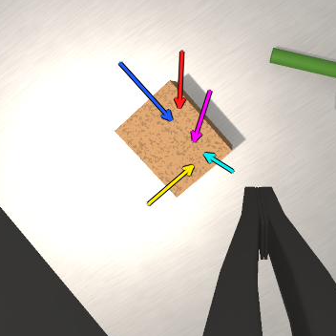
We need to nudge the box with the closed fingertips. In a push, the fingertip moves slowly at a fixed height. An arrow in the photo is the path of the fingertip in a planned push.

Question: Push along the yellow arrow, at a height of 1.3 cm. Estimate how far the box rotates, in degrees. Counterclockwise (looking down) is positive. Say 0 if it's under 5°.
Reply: 27
